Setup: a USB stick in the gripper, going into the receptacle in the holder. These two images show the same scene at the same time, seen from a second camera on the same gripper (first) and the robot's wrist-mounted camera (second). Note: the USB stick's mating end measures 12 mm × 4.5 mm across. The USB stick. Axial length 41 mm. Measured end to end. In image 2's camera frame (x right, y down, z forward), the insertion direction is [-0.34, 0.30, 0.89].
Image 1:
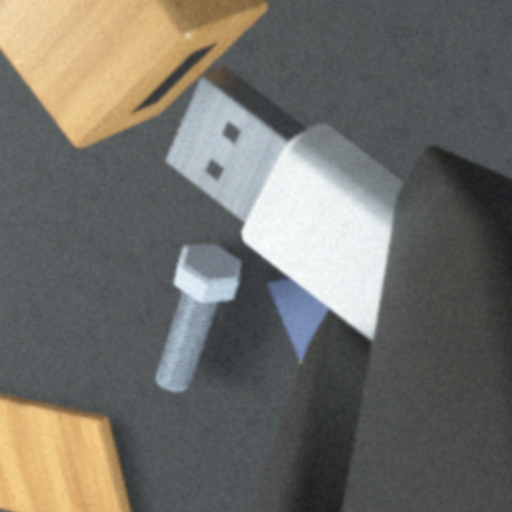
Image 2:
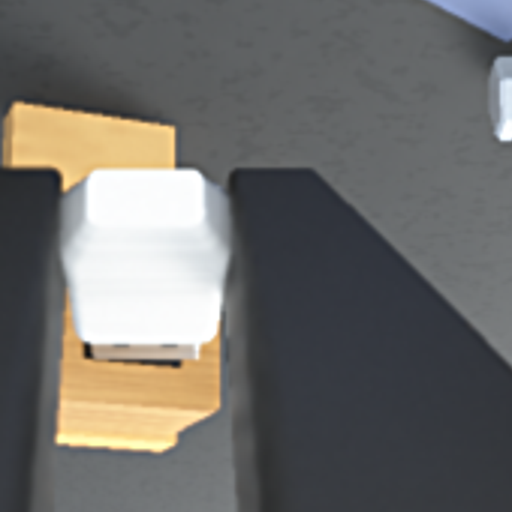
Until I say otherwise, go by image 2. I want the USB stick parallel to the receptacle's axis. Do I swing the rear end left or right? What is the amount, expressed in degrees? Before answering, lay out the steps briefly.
Tip at (145, 340)
30 mm back along its center line: (145, 246)
If it were straight, that would be at (252, 259)
The difference has a component of 101.0 px left
At about 10.07 px/mm, that's 101.0 / 10.07 = 10.0 mm
Its rear end leans asin(10.0 / 30) = 19° that way, so its tip points right
So: Right, 19°

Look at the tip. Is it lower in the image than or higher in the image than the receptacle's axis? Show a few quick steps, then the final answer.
Tip at (145, 340), receptacle at (133, 343)
Gap along the axis ≈ 4.3 mm
Pushed straight in, it lands at (133, 349)
Its miss has a component of 6.0 px down in the image
Scale that way ≈ 8.11 px/mm
Offset = 6.0 / 8.11 = 0.7 mm
So: Lower
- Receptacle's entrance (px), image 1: (173, 78)
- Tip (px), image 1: (193, 113)
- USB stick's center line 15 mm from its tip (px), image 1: (302, 196)
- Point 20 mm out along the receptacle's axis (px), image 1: (284, 229)
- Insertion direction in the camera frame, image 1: [-0.58, -0.80, -0.12]
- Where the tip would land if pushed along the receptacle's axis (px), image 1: (169, 80)

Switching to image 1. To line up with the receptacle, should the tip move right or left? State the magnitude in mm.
Right, 0.5 mm
